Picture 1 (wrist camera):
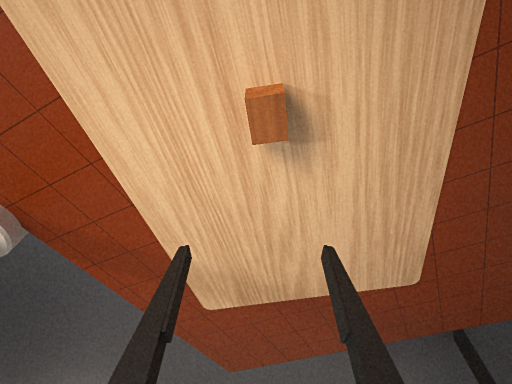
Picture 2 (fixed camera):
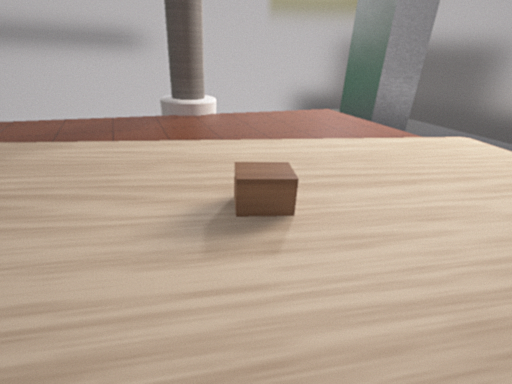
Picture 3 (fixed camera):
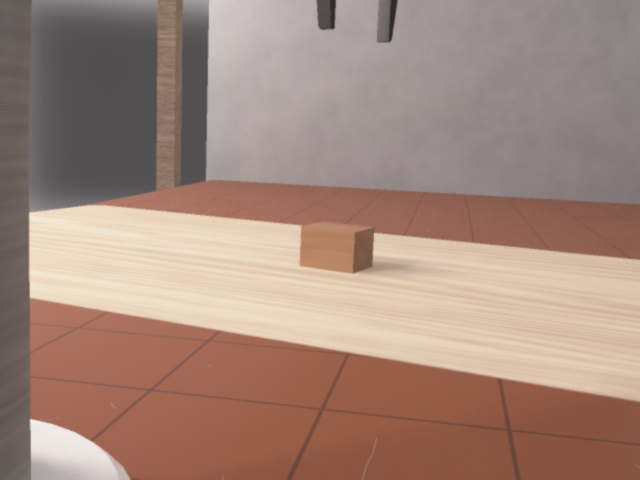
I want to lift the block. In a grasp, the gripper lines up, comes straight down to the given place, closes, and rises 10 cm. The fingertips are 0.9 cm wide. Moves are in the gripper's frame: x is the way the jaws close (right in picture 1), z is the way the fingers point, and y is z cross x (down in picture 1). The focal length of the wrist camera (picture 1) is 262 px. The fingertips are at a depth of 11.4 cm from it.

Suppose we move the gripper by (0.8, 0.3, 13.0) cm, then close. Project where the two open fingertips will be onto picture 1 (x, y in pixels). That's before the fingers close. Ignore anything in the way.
(231, 131) and (299, 131)

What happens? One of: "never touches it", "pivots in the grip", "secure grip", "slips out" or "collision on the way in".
secure grip
